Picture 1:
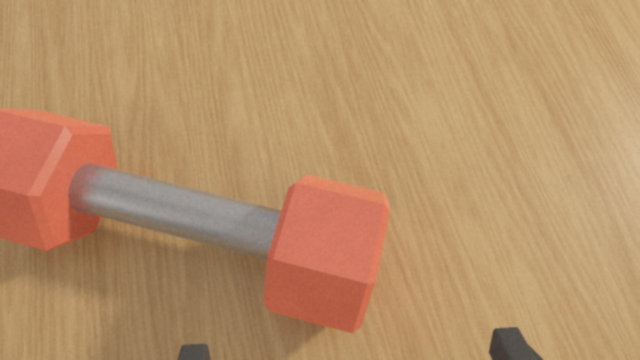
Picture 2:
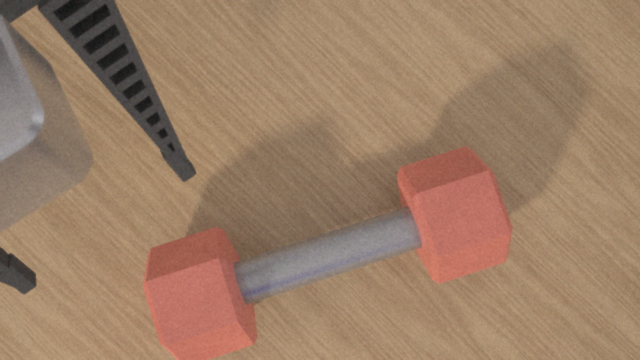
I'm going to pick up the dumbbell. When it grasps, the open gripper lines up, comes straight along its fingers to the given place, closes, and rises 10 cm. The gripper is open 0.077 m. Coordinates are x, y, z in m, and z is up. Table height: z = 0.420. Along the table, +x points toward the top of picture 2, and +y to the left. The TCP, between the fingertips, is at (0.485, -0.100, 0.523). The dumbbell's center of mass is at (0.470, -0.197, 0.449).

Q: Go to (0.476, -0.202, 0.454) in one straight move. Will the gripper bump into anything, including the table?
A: Yes.
